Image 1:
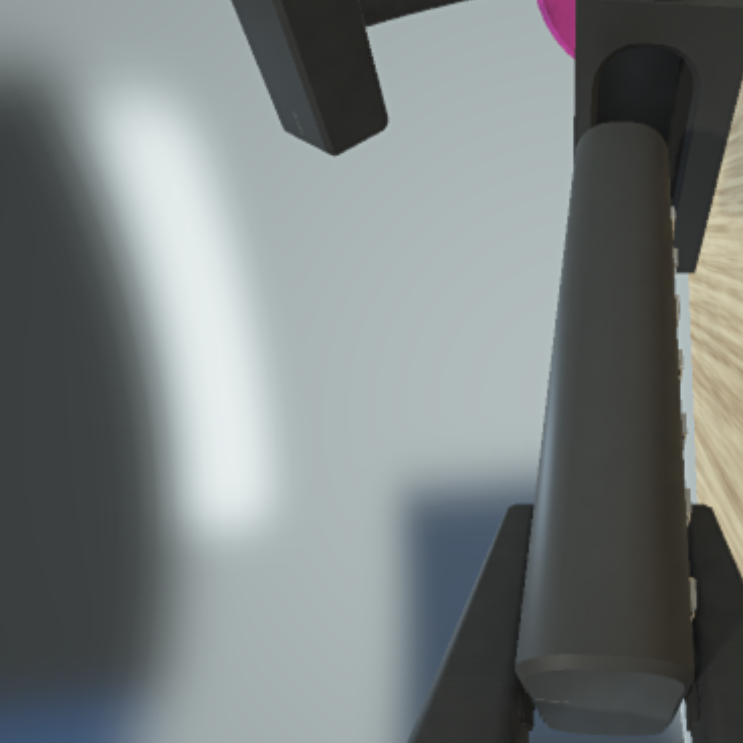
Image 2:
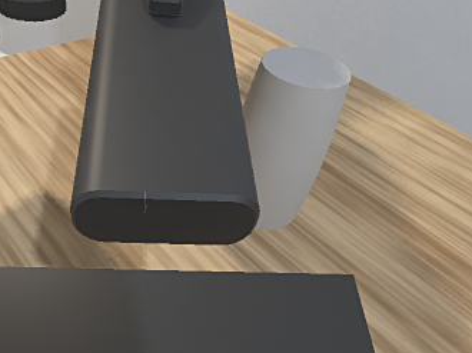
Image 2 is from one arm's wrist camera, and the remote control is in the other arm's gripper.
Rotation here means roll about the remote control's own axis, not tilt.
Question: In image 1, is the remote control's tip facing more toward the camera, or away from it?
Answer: Away
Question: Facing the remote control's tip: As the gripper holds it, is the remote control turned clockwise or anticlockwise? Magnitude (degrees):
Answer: 0.0 degrees
